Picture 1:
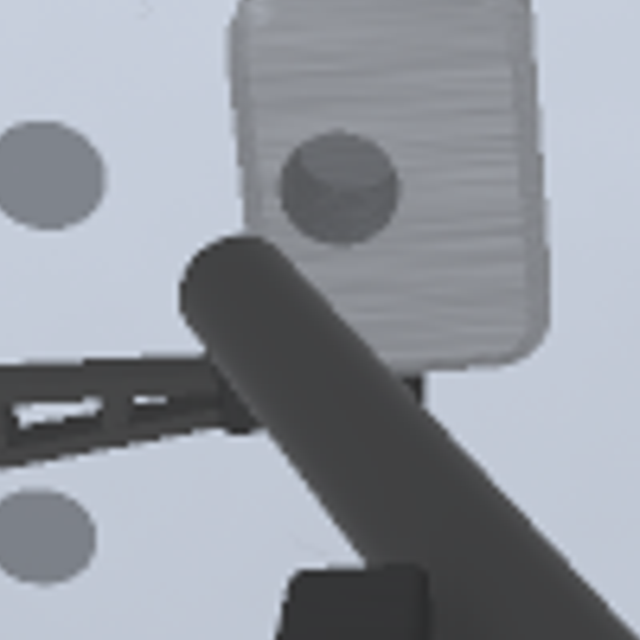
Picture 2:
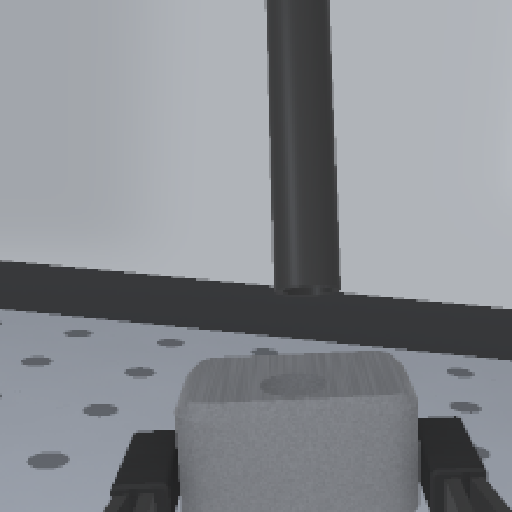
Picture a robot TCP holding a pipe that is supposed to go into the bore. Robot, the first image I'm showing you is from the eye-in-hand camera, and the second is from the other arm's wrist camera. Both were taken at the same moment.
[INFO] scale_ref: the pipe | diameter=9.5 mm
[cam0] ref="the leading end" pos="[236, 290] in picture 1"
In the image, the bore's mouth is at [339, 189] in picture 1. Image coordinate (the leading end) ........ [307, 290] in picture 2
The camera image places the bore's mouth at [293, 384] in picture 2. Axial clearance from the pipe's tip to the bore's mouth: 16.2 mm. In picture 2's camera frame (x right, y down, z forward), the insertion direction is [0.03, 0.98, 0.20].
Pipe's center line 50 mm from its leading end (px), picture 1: [452, 550]
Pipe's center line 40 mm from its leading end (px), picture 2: [298, 25]
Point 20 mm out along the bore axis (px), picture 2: [288, 255]
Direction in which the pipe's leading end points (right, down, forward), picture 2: [0.04, 0.98, -0.18]
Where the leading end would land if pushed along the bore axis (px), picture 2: [311, 400]
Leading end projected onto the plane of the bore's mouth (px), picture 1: [257, 222]

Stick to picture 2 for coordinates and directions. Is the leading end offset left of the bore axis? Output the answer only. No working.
No

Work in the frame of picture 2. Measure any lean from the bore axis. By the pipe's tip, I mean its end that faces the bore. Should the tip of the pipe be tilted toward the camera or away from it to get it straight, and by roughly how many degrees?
Away from the camera, 22°

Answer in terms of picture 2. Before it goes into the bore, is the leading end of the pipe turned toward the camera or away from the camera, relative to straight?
toward

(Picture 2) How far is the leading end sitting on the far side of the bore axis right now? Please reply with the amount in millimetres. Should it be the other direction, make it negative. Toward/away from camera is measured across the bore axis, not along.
-7.3
